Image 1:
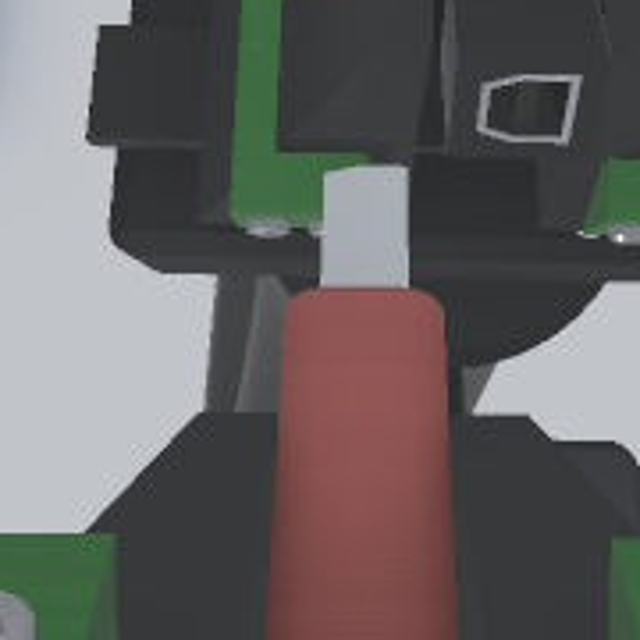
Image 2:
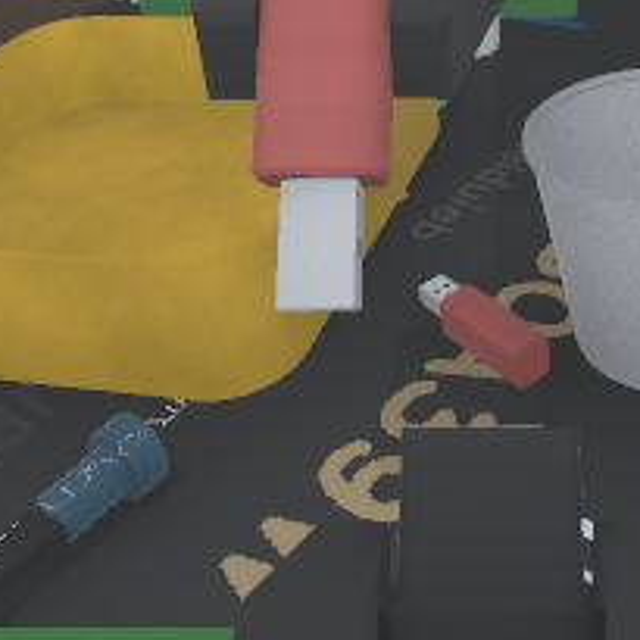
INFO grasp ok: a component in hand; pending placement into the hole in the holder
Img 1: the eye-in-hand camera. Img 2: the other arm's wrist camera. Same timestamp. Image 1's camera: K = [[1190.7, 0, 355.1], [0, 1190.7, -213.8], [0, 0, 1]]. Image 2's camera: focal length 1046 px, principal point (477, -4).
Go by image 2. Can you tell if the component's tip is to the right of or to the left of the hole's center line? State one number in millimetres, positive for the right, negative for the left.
-16.0

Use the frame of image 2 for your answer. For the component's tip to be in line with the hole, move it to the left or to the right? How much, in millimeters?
16.0 mm right

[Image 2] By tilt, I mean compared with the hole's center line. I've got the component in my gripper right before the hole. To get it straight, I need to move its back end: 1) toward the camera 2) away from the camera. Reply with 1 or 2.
2

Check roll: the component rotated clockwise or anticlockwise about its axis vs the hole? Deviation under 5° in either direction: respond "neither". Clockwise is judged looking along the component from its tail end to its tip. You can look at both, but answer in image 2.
neither

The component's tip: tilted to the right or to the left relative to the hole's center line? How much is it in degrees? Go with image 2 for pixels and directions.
1° right

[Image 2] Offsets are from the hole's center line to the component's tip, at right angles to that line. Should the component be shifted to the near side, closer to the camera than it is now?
Yes
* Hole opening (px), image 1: (527, 109)
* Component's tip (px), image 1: (365, 188)
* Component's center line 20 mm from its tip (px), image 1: (363, 419)
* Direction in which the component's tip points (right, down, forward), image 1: [0.01, -0.65, 0.76]
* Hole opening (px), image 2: (490, 427)
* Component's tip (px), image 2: (318, 310)
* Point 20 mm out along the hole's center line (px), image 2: (488, 204)
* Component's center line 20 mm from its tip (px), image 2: (326, 101)
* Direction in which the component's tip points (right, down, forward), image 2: [0.01, 0.96, -0.29]
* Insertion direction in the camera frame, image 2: [0.00, 0.93, -0.38]
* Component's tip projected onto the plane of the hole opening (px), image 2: (312, 428)
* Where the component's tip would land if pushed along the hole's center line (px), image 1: (364, 98)

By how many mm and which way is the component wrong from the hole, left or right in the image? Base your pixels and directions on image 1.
15.9 mm left

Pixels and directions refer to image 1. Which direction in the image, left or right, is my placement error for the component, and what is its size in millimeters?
Left, 15.9 mm

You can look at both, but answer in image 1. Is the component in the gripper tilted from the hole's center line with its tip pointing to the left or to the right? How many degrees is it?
1° right
